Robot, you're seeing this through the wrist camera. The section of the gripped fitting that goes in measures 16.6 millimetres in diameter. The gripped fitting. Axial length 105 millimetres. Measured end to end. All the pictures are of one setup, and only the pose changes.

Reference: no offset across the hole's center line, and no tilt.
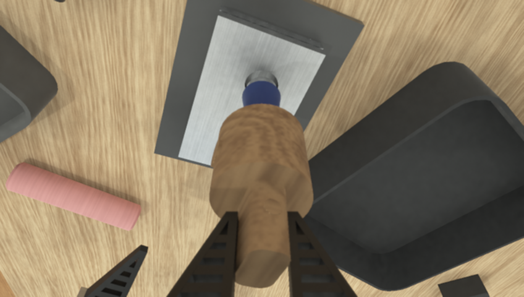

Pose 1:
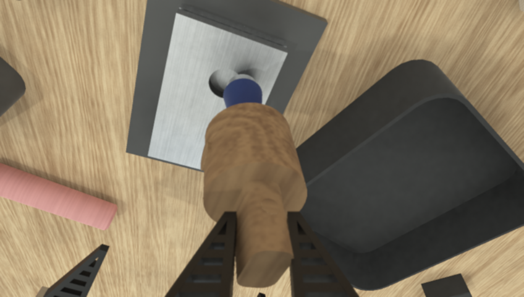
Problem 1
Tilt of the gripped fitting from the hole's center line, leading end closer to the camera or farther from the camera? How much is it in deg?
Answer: 0.2° closer
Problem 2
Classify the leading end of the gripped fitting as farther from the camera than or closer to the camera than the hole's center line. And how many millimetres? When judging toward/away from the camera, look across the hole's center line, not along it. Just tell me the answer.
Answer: 2 mm closer

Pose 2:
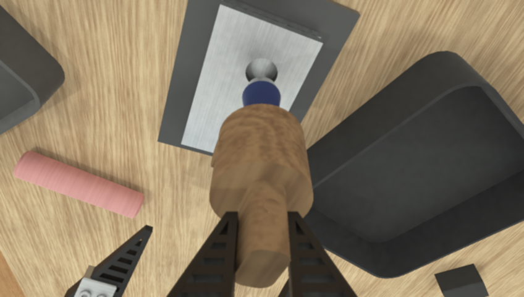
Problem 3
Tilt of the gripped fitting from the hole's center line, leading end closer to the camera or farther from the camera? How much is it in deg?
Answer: 0.0°
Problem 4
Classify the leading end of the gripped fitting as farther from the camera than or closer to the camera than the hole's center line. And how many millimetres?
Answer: 2 mm farther

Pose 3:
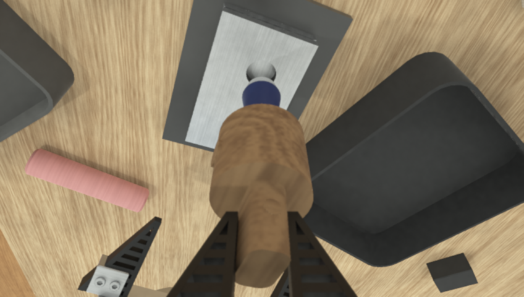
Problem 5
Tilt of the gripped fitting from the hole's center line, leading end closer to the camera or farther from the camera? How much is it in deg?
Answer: 0.7° farther
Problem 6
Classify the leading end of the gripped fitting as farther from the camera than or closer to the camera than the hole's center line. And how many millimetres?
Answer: 5 mm closer

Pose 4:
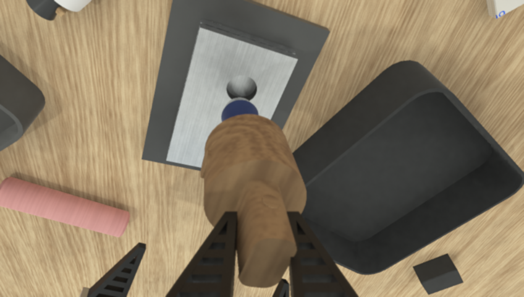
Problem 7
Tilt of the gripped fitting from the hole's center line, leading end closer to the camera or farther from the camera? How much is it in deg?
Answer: 6.9° farther
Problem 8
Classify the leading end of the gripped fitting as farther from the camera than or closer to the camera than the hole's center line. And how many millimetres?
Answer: 2 mm farther

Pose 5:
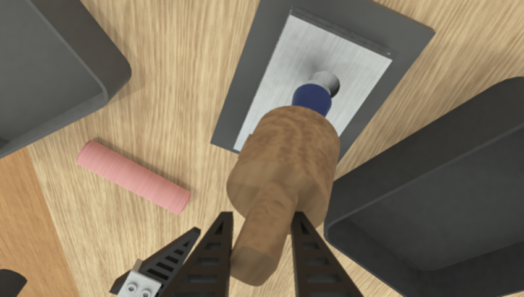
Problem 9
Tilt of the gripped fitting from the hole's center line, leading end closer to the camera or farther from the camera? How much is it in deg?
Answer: 0.0°
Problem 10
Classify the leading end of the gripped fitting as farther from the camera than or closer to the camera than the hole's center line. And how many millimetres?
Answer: 2 mm closer

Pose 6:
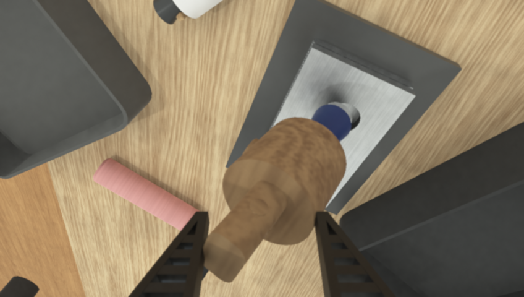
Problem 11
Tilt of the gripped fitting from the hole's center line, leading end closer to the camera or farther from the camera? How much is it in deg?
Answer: 5.7° farther
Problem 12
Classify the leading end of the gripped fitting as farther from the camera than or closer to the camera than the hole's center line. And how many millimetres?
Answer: 5 mm closer
